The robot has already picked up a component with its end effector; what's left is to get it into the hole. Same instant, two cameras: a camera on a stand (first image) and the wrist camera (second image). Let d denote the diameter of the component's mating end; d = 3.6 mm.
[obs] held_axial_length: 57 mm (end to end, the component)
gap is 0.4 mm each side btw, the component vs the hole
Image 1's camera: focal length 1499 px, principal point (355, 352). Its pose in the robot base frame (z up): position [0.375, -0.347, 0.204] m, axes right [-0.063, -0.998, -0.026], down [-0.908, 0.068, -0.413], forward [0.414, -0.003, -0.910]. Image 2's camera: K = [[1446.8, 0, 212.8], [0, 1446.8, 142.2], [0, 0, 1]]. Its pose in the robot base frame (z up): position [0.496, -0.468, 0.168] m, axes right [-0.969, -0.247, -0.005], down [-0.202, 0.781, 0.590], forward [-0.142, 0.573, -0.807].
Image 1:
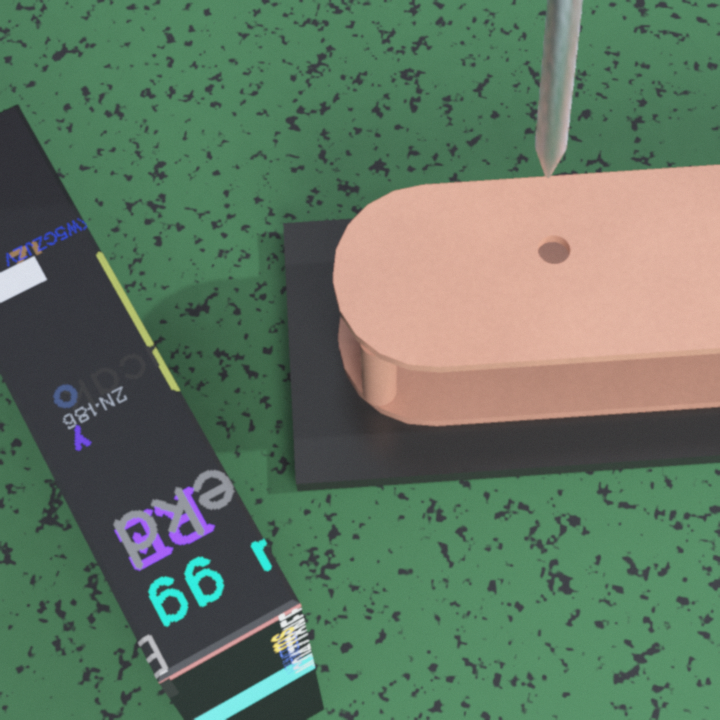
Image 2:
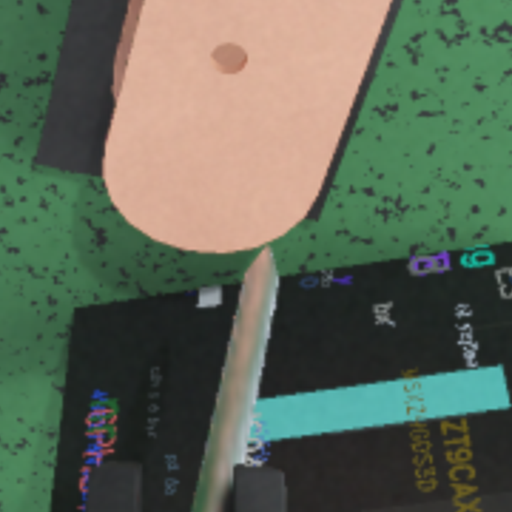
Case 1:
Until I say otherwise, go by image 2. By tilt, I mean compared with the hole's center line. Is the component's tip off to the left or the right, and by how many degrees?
The right, 9°
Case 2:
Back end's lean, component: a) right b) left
b
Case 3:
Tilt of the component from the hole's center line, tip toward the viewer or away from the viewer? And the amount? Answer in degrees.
2 deg away
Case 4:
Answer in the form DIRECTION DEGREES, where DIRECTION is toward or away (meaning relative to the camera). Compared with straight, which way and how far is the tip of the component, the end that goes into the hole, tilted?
away 2
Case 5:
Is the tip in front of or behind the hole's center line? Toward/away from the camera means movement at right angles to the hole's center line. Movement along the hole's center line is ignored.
behind
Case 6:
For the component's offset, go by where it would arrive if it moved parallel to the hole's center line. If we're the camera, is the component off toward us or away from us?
away from us
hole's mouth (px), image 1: (554, 249)
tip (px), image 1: (547, 176)
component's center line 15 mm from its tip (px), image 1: (556, 88)
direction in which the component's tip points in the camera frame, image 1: [0.04, 0.55, 0.83]
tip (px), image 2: (268, 247)
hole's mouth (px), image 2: (228, 58)
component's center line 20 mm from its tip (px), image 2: (241, 376)
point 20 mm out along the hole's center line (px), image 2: (229, 158)
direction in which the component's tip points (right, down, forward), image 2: [0.16, -0.56, 0.81]
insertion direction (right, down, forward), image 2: [0.00, -0.59, 0.81]
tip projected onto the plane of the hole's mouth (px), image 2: (262, 95)
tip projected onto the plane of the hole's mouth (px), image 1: (528, 286)
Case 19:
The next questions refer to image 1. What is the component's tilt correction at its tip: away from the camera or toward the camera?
The tip needs 9° away from the camera.
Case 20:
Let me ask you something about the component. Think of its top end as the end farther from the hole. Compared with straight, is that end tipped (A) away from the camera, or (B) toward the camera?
A
